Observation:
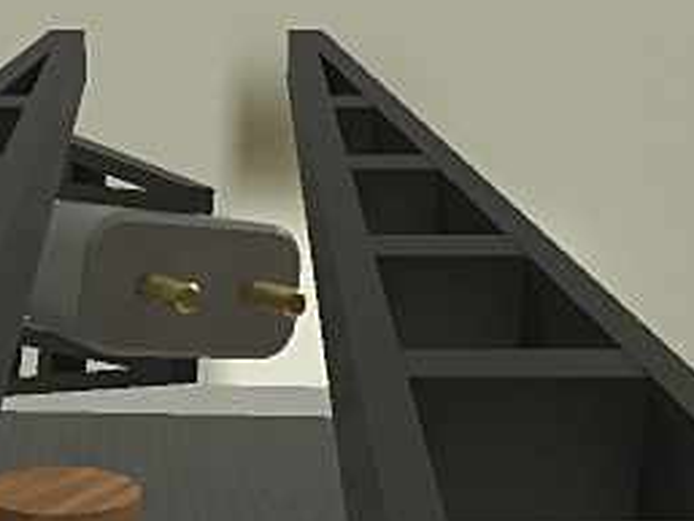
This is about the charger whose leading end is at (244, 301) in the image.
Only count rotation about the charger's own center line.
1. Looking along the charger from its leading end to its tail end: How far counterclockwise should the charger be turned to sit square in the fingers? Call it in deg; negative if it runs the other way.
0

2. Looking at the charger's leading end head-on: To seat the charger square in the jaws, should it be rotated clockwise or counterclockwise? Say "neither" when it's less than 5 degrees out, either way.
neither

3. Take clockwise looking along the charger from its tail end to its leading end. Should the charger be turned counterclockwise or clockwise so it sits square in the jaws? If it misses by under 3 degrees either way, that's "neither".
neither
